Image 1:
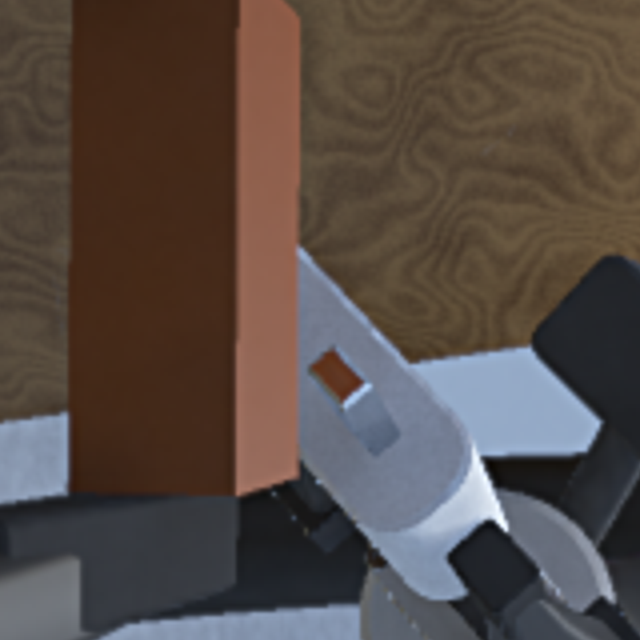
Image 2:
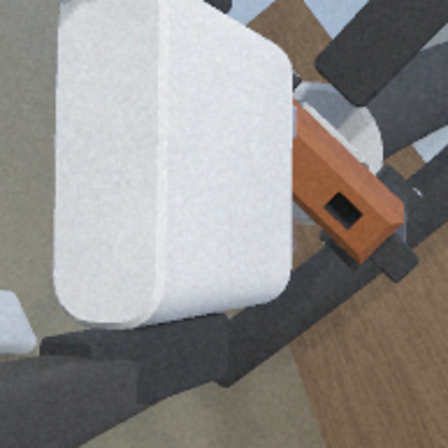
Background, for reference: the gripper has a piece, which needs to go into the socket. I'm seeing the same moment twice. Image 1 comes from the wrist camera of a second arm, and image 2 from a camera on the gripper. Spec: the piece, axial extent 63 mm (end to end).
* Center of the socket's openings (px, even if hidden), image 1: (229, 265)
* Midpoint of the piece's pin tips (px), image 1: (272, 302)
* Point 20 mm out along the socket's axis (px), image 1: (283, 279)
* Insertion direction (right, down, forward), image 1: [-0.19, -0.02, -0.98]
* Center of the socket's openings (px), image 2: (306, 175)
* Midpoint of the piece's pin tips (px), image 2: (287, 179)
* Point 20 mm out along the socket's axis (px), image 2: (294, 193)
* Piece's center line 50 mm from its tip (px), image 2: (159, 155)
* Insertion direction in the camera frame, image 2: [0.15, -0.20, 0.97]
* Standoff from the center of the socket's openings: 15.5 mm
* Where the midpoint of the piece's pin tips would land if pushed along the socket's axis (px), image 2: (297, 166)
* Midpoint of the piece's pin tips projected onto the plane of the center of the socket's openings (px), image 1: (229, 294)
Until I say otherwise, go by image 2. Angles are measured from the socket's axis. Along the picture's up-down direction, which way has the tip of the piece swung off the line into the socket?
Downward
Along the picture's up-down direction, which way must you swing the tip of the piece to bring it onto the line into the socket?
Upward
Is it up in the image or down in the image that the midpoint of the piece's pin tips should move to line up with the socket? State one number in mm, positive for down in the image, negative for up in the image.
1.8
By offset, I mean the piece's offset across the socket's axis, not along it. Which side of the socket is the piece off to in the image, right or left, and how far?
Left, 2.0 mm
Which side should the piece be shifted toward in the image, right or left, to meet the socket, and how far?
Right, 2.0 mm
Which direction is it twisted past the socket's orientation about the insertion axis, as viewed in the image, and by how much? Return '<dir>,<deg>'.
clockwise,44
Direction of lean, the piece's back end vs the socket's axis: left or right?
Left
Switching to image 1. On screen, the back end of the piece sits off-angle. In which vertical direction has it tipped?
Down
